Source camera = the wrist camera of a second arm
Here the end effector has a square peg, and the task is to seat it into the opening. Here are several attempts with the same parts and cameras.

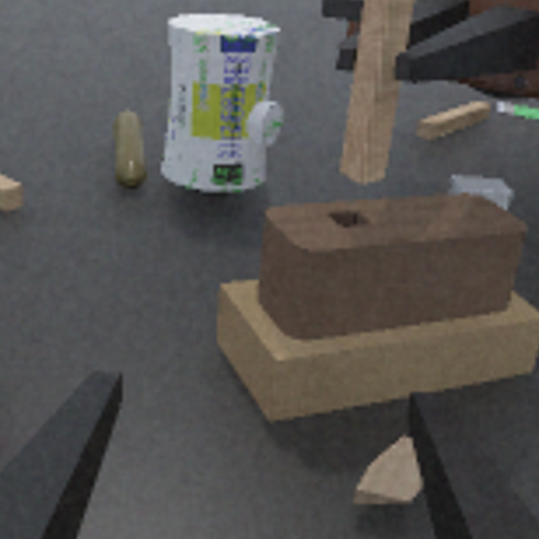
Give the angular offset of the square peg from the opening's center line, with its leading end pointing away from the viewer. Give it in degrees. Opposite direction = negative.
5.4
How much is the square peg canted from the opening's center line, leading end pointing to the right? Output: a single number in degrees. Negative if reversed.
-1.1
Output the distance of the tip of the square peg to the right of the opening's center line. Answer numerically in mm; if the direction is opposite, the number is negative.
1.8
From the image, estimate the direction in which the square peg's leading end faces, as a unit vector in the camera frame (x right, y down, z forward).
[-0.10, 0.84, 0.54]

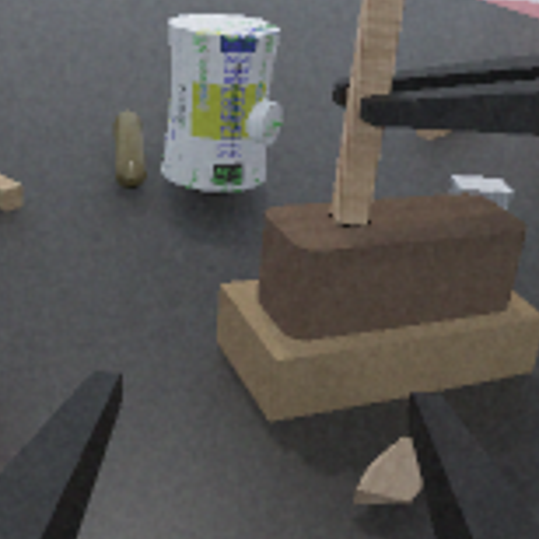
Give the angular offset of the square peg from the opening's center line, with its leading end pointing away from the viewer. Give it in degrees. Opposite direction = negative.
0.7
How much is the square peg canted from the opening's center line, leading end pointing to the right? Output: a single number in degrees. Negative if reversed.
-1.3
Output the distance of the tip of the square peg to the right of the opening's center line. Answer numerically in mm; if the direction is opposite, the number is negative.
-0.1
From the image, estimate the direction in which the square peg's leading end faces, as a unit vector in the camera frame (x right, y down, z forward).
[-0.11, 0.88, 0.47]

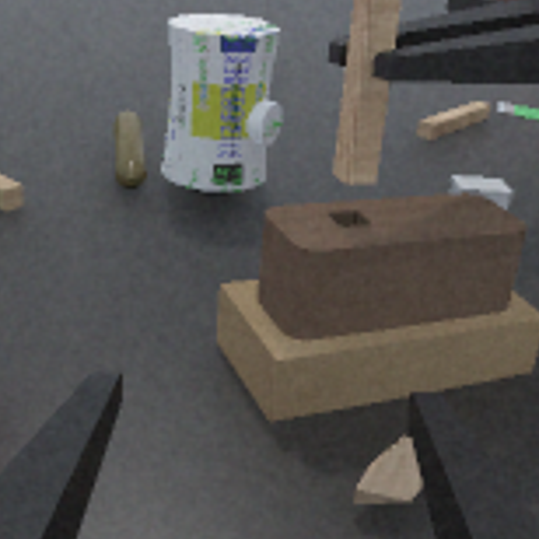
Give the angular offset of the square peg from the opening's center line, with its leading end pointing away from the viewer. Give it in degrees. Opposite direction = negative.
-0.1
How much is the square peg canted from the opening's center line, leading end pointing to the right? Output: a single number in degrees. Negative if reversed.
0.1
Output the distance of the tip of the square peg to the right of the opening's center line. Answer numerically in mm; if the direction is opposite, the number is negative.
-0.1
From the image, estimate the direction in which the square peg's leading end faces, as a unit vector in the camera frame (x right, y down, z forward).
[-0.09, 0.89, 0.46]

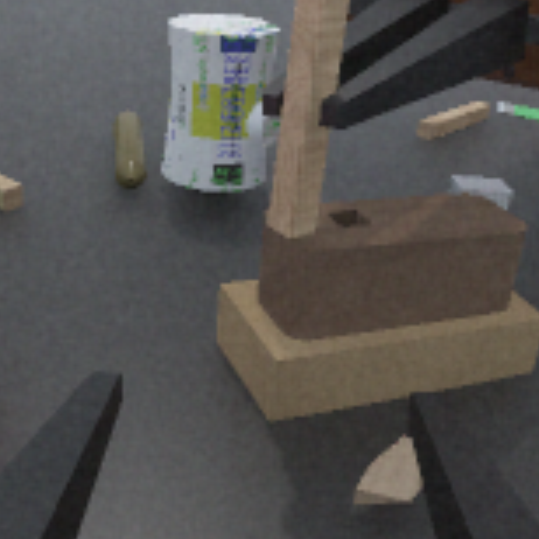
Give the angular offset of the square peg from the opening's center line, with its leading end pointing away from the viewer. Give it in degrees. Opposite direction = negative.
2.7
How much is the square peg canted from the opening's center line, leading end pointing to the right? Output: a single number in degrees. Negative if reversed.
-1.5
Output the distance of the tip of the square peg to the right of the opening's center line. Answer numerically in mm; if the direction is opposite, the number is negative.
-14.4
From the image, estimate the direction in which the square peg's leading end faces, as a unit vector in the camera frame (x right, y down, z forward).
[-0.11, 0.86, 0.50]

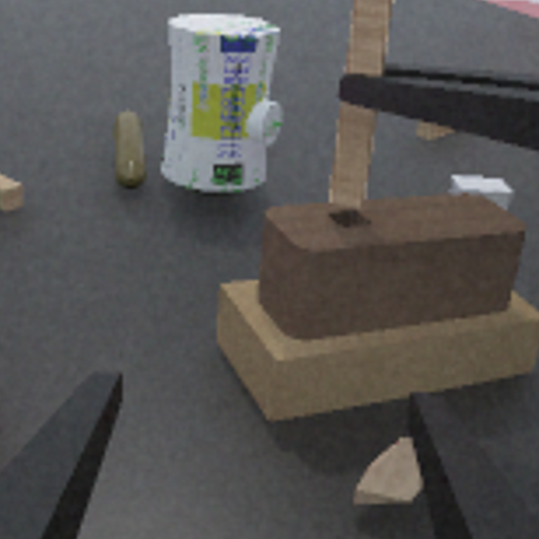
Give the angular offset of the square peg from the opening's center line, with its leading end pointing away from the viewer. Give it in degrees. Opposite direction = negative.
1.0
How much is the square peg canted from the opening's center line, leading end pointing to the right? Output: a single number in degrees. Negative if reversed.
-0.3
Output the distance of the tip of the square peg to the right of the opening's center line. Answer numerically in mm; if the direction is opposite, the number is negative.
-1.3
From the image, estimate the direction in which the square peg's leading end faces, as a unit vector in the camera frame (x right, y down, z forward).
[-0.09, 0.88, 0.47]
